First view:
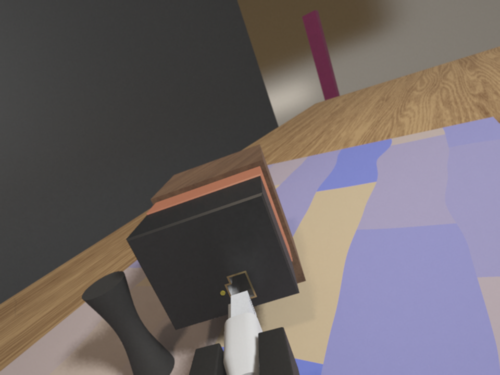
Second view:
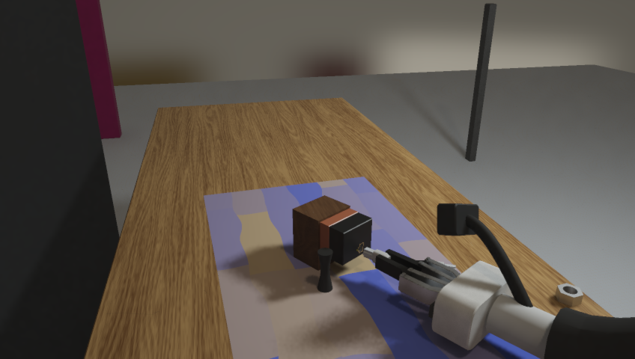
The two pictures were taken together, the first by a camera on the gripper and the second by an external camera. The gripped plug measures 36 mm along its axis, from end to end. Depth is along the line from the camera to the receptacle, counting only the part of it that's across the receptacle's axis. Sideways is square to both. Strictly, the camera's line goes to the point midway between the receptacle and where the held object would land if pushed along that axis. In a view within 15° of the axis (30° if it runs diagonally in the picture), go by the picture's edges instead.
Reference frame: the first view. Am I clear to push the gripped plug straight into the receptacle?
Not yet. Swing the gripped plug's tail end 4° to the left and 2° further from the camera, pivoting on its tip. Twist it 2° anticlockwise, as seen from its tail end. Move the gripped plug 1 mm to the left and 3 mm nearer to the camera. Then guide it straight in.
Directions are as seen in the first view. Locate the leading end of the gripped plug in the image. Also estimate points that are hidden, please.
[243, 304]
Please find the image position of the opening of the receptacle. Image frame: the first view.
[241, 286]
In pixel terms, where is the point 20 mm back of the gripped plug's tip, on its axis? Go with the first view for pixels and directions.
[246, 344]
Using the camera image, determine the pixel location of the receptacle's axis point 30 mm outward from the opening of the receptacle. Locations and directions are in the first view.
[239, 346]
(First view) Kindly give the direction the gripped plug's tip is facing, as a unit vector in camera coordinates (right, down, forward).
[-0.06, -0.26, 0.96]
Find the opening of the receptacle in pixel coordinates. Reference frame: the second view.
[361, 247]
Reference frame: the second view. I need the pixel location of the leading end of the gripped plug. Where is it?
[365, 251]
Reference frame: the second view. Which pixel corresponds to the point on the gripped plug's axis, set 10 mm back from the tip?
[371, 254]
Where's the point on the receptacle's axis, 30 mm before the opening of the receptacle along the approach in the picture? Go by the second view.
[379, 256]
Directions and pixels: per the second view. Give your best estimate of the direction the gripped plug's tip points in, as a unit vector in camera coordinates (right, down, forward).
[-0.76, -0.24, 0.61]
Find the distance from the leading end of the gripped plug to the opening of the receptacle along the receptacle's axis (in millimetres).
7
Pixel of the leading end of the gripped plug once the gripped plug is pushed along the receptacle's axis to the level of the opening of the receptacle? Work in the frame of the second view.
[361, 249]
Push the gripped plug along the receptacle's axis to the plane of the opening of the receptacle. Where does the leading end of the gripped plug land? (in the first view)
[244, 293]
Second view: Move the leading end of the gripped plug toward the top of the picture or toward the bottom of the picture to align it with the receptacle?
Up
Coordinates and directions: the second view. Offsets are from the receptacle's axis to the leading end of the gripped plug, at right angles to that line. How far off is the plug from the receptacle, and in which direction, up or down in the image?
3 mm down
